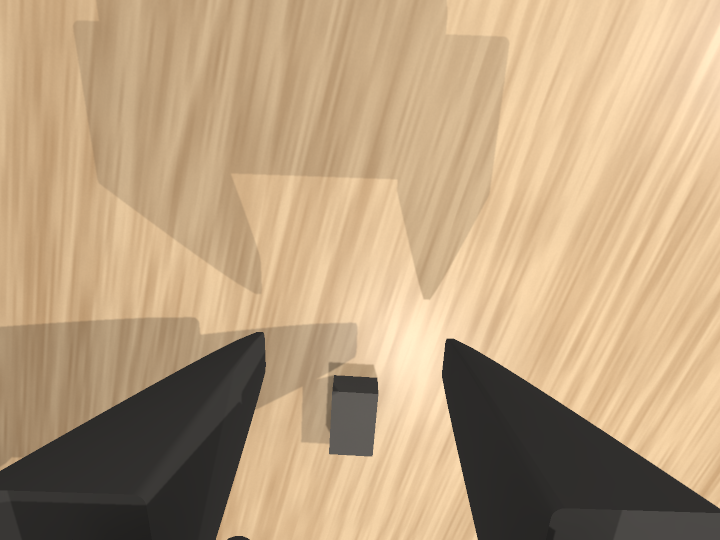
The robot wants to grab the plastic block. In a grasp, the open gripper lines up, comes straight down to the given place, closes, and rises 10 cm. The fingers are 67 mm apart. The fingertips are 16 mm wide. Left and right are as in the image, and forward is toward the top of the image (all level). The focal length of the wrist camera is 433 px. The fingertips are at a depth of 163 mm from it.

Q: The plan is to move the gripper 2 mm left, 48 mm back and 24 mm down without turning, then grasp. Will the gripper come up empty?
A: No

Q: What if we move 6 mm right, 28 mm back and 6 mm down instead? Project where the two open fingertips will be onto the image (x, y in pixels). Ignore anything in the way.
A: [287, 403] and [451, 409]

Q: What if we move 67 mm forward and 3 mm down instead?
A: [252, 167] and [454, 174]
